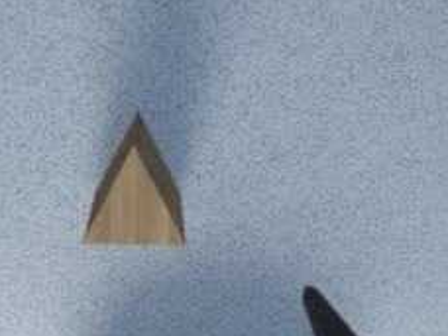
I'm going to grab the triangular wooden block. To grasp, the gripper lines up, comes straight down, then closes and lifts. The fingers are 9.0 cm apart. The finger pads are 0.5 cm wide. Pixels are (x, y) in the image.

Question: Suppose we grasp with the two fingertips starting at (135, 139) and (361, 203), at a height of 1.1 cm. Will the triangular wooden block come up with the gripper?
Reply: No.
